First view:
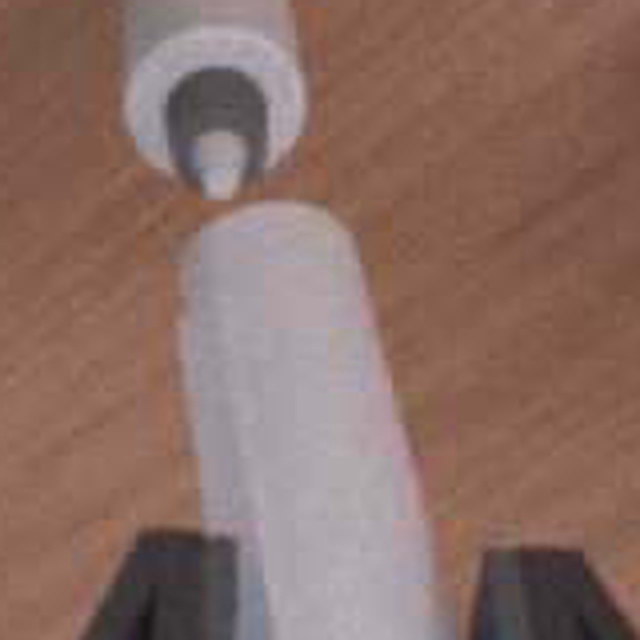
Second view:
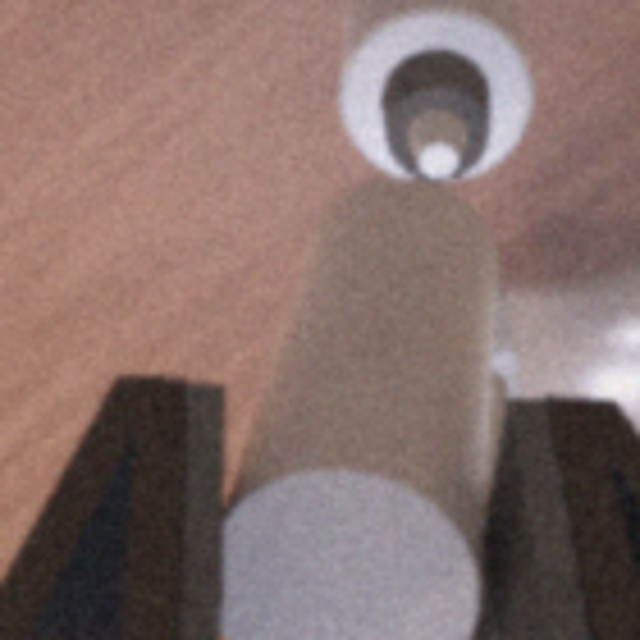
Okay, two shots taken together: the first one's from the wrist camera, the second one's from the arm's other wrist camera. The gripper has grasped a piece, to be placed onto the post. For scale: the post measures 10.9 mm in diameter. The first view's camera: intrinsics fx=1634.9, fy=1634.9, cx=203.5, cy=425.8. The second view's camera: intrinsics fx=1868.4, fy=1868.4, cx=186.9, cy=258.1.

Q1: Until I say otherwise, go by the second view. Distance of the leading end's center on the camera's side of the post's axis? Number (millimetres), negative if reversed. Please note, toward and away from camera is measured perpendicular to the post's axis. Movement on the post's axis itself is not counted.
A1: -1.6
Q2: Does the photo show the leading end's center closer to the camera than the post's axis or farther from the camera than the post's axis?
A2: Farther
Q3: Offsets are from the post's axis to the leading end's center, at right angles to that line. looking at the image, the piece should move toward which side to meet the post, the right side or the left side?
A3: the right side
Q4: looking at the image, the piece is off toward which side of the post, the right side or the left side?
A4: the left side
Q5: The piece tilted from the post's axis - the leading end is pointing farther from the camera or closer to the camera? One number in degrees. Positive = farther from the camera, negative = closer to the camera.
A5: 7
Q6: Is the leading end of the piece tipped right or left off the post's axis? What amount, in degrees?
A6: Right, 4°
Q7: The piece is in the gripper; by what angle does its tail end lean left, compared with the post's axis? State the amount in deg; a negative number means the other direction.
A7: 4
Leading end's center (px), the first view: [267, 268]
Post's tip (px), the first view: [222, 184]
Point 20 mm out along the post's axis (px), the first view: [233, 309]
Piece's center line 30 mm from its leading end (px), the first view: [323, 531]
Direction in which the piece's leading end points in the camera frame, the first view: [-0.12, -0.75, 0.65]
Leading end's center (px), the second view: [401, 265]
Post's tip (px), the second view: [438, 161]
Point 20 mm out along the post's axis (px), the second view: [442, 268]
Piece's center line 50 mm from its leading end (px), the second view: [343, 580]
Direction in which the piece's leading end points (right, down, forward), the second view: [0.17, -0.37, 0.91]
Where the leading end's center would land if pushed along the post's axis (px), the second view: [401, 177]
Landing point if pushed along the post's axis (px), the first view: [255, 167]
